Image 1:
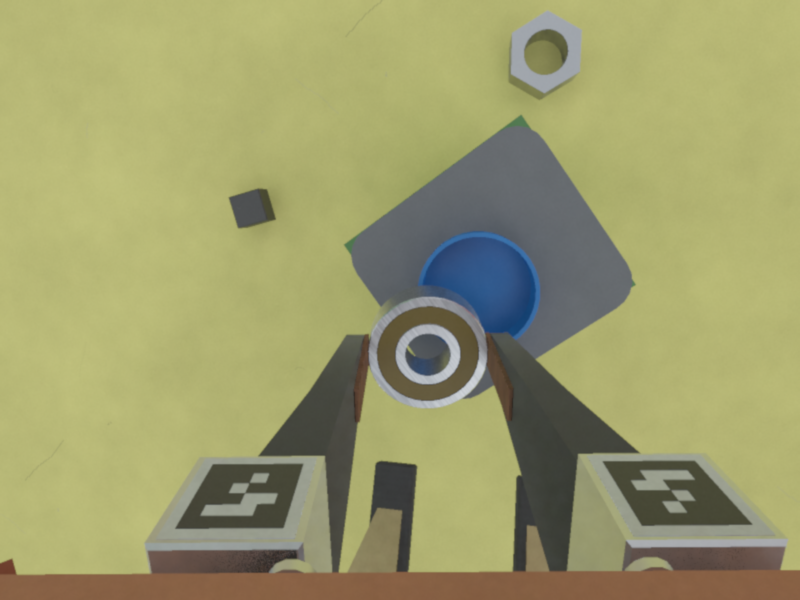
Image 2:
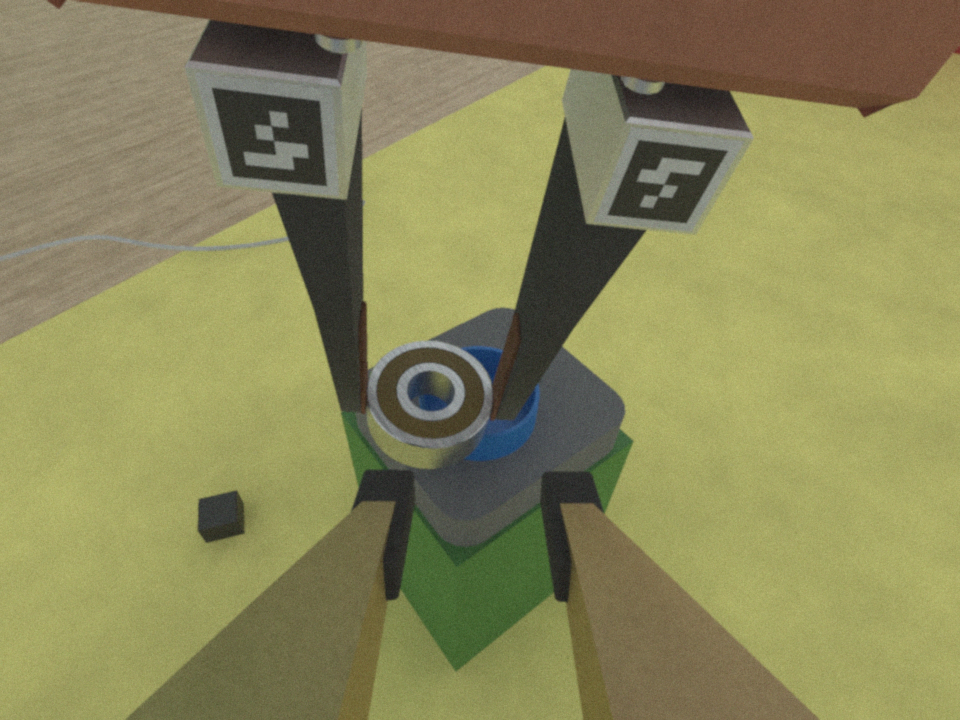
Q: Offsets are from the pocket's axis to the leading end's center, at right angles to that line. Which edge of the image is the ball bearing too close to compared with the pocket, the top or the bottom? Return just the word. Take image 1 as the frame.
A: bottom
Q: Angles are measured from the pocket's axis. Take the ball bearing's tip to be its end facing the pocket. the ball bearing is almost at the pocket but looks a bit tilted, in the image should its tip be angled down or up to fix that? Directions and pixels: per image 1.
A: its tip should be angled down.
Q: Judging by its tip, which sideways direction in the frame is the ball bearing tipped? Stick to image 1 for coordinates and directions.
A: Left
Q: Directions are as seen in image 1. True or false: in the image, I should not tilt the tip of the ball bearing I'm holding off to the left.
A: True
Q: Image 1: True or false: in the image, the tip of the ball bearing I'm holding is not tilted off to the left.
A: False
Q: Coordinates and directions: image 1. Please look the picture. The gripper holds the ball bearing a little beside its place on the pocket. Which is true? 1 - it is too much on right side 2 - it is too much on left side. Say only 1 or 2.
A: 2
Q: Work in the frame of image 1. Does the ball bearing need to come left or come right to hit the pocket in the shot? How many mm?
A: Right, 15.0 mm
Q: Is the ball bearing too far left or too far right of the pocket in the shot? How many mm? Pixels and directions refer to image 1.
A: Left, 15.0 mm
